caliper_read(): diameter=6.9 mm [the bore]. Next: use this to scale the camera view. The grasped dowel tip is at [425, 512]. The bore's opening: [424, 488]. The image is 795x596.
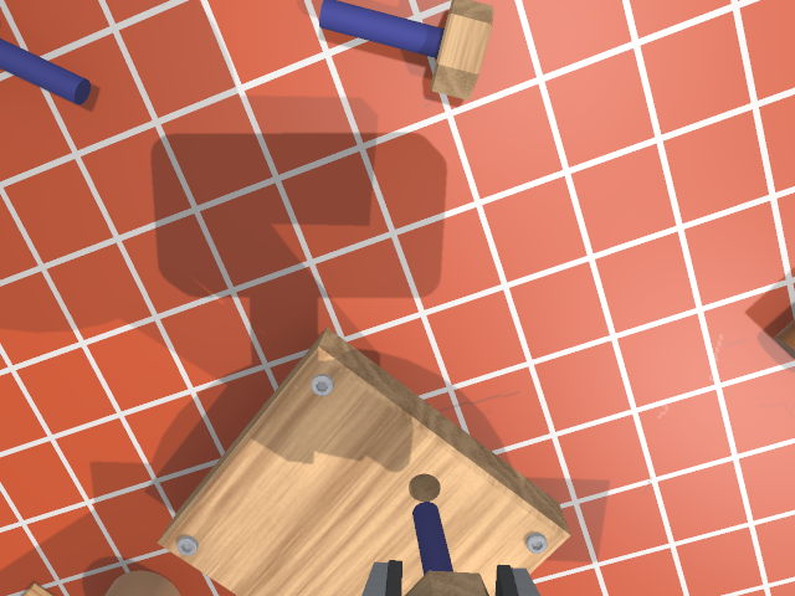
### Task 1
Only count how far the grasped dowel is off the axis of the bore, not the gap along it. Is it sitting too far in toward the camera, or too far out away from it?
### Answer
Too far in toward the camera

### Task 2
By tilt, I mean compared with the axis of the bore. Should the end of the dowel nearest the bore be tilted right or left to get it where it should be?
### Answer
right

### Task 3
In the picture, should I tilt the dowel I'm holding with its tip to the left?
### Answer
No

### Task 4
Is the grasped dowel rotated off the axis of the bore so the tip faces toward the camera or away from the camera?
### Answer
Toward

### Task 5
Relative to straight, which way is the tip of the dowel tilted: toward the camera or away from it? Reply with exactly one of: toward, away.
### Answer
toward
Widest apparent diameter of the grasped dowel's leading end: 26 px
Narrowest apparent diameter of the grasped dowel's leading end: 21 px
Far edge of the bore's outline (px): [424, 501]
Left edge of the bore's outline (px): [408, 487]
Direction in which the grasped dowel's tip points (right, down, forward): [-0.10, -0.35, 0.93]
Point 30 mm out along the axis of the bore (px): [425, 591]

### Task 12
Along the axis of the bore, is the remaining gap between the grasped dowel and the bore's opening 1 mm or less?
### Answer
No
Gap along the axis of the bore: 10.9 mm
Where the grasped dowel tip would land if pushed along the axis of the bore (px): [425, 481]
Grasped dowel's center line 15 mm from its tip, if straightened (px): [426, 565]
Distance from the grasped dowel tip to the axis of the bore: 1.7 mm
